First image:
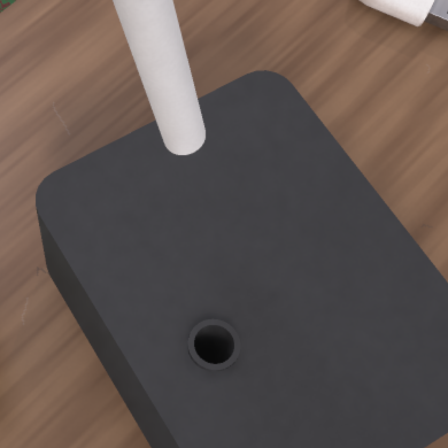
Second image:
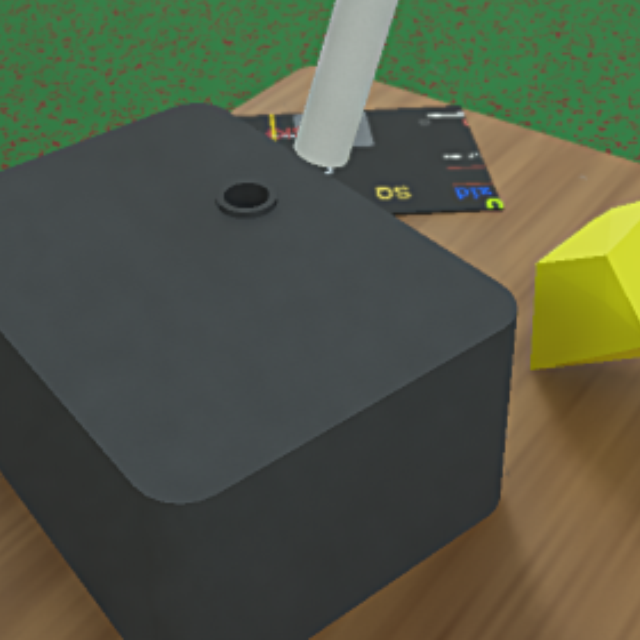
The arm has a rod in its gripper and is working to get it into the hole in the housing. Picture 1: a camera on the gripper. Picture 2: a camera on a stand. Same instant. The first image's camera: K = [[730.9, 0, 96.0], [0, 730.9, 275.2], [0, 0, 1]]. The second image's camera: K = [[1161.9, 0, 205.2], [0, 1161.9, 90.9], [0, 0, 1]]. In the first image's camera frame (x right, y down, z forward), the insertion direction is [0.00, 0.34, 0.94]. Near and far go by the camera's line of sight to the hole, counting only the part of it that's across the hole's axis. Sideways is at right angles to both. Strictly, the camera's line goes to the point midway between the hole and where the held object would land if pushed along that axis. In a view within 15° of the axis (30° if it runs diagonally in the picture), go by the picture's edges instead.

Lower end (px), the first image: (184, 136)
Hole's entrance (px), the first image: (214, 344)
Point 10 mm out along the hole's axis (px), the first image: (221, 332)
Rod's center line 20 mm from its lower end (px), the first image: (166, 78)
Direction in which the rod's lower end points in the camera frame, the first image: [0.26, 0.33, 0.91]
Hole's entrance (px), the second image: (246, 195)
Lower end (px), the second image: (320, 152)
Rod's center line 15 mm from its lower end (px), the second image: (347, 66)
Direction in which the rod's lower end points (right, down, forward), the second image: [-0.21, 0.87, 0.44]
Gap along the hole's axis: 29 mm
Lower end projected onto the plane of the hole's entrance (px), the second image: (321, 305)
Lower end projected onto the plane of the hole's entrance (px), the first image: (170, 200)

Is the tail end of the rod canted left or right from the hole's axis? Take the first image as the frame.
Left

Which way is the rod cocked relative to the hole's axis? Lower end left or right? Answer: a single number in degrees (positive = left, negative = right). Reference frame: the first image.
-14

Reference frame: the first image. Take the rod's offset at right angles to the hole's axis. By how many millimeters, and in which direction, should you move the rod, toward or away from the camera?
30 mm toward the camera

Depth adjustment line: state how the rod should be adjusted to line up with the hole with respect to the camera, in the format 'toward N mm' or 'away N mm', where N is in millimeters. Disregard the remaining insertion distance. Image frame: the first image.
toward 30 mm

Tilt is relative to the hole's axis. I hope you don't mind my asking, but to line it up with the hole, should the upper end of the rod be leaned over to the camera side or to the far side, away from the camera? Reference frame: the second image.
Camera side

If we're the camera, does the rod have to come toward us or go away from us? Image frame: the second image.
away from us

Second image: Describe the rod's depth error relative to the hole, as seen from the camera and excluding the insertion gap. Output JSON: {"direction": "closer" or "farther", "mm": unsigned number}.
{"direction": "closer", "mm": 34}
